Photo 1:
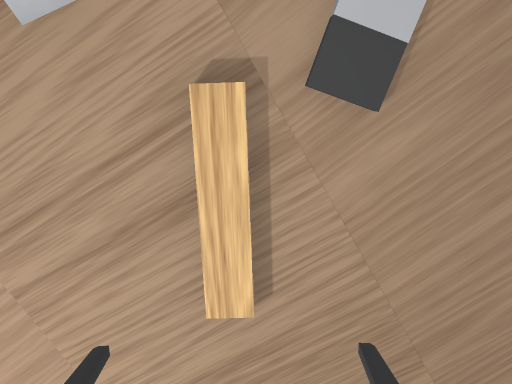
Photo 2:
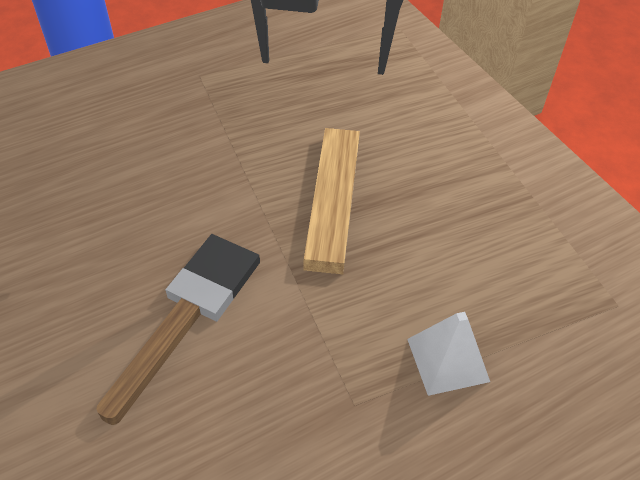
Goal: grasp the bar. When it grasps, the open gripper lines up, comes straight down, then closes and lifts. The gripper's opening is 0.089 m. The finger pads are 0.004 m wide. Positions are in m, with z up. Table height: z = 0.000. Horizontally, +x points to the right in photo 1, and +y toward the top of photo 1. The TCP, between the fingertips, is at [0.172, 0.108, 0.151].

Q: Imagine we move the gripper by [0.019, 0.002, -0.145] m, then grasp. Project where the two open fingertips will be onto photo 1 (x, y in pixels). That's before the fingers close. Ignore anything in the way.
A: [210, 216] and [333, 215]

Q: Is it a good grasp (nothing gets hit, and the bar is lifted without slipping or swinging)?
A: No.

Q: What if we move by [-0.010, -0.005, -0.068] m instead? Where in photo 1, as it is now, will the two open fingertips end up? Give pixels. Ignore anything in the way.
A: [138, 275] and [305, 272]
